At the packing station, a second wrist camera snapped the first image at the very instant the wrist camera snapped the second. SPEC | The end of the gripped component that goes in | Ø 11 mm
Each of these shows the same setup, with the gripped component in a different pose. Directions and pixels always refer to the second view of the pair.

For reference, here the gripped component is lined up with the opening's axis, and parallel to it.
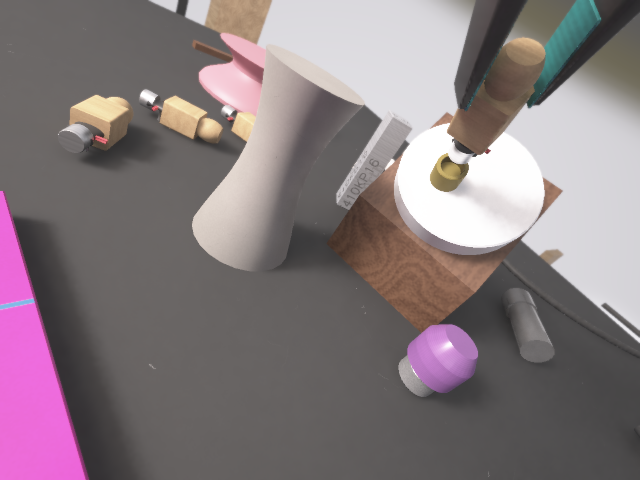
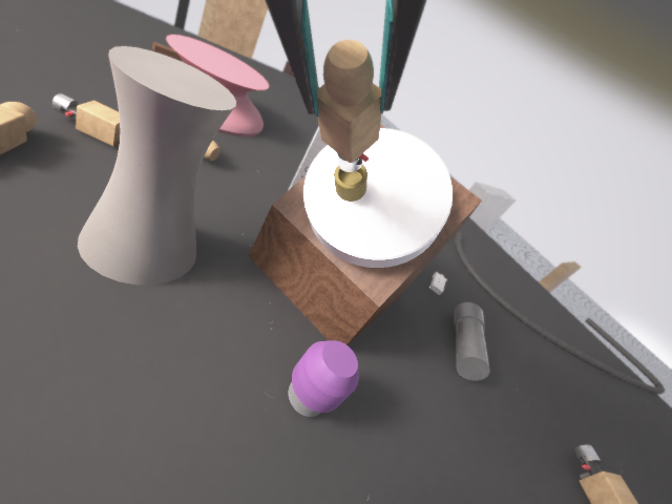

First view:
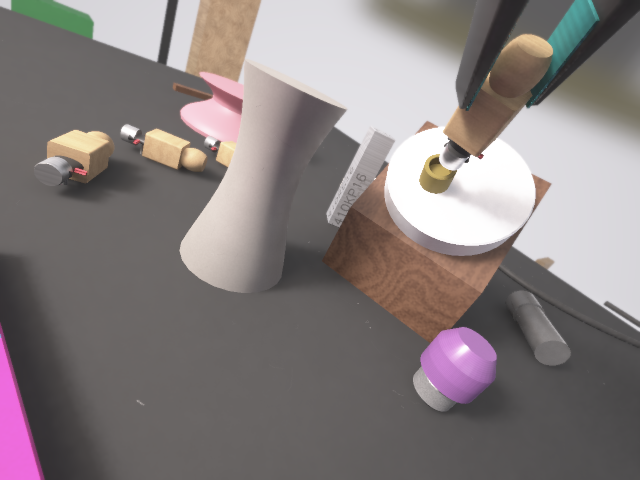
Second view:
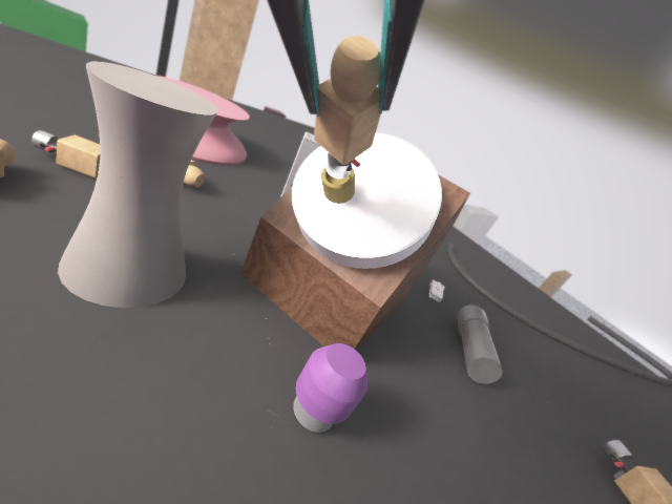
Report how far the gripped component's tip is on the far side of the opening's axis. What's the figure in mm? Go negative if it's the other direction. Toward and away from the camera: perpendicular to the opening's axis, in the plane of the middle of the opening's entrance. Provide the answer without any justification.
-4
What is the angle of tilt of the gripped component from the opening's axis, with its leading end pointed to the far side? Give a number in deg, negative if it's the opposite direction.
-1
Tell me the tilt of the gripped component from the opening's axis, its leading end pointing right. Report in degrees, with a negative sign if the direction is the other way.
-10
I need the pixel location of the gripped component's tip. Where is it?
(338, 169)
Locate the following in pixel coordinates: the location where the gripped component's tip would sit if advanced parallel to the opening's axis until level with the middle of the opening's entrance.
(339, 181)

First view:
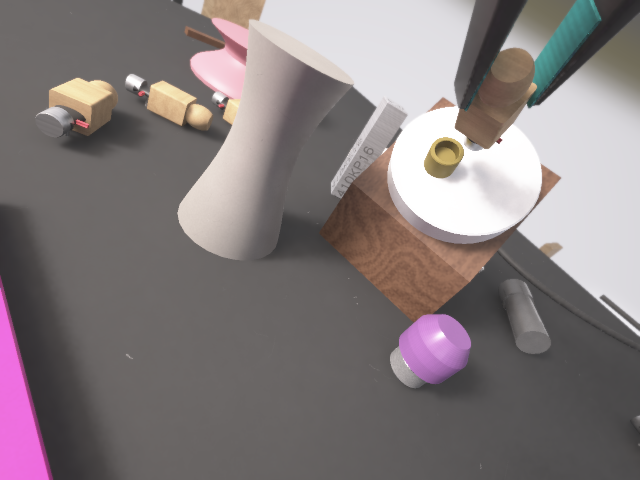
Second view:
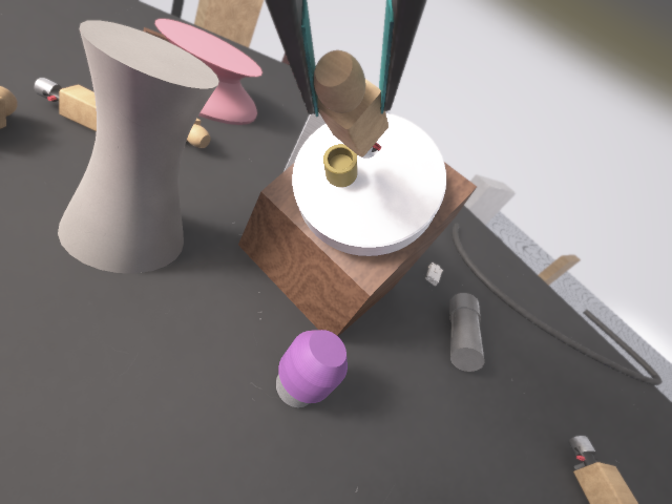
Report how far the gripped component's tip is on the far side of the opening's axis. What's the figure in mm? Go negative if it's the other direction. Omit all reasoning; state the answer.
3
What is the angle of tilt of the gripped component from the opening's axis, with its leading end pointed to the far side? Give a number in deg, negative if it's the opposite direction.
11
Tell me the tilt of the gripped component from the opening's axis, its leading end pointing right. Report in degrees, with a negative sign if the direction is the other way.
13
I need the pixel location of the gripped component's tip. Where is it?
(367, 147)
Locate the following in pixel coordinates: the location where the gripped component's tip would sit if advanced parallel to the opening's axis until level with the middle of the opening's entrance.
(367, 151)

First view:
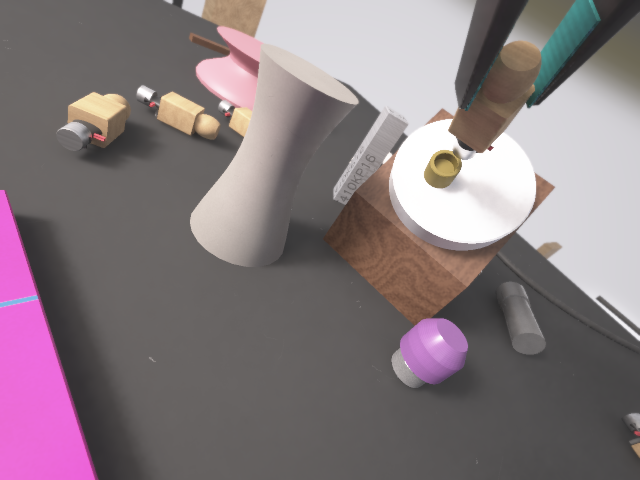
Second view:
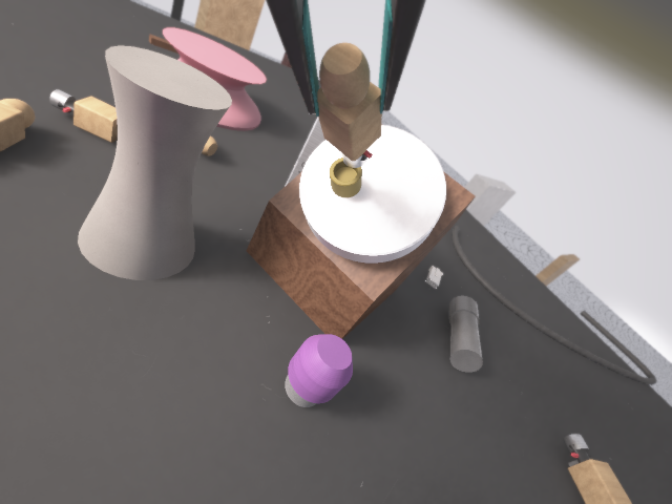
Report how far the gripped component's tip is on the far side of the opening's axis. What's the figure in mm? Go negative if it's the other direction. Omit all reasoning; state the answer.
0
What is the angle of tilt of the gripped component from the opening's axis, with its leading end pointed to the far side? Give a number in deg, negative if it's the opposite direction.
3
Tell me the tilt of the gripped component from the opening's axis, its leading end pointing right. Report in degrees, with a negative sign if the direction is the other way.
4
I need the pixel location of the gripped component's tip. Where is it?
(355, 157)
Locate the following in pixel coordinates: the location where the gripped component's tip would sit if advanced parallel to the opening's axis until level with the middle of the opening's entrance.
(355, 170)
